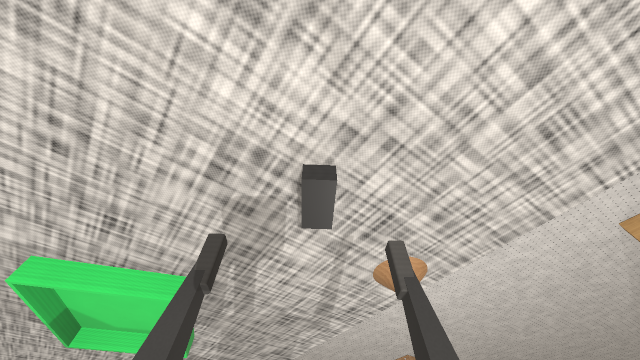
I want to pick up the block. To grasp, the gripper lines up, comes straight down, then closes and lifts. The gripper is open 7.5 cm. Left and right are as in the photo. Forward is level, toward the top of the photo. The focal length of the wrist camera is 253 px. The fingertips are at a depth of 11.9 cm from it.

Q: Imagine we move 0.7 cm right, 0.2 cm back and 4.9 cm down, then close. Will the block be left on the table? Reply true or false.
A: false

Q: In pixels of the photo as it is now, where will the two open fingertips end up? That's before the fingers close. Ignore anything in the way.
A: (261, 178) and (380, 183)
